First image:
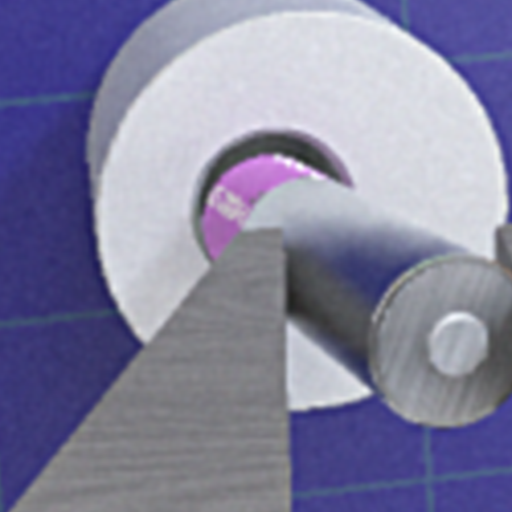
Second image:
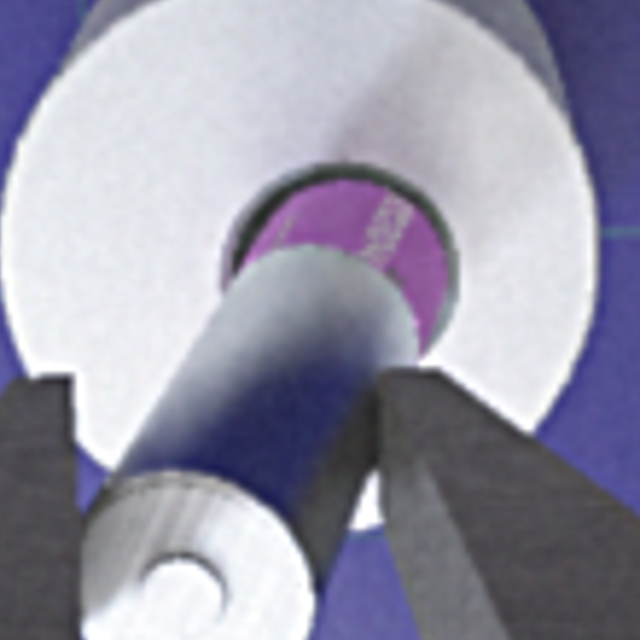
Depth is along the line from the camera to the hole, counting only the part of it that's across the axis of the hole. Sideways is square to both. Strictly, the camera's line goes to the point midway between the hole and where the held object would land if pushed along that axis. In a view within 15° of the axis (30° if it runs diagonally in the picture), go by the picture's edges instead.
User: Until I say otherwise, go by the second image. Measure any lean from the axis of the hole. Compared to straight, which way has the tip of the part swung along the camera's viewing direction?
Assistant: Toward the camera
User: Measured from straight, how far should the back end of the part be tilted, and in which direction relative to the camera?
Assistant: 3°, toward the camera
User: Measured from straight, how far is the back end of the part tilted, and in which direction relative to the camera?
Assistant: 3°, away from the camera
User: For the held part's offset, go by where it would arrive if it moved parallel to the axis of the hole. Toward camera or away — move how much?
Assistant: 1 mm away from the camera.
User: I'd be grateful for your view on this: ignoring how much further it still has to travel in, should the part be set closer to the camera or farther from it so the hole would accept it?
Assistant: farther
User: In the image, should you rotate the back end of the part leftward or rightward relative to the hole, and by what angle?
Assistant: Rightward, 10°
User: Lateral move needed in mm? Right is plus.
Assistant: -1 mm
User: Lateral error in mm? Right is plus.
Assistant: 1 mm
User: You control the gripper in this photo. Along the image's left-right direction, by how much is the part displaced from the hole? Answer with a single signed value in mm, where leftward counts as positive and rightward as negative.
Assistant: -1 mm
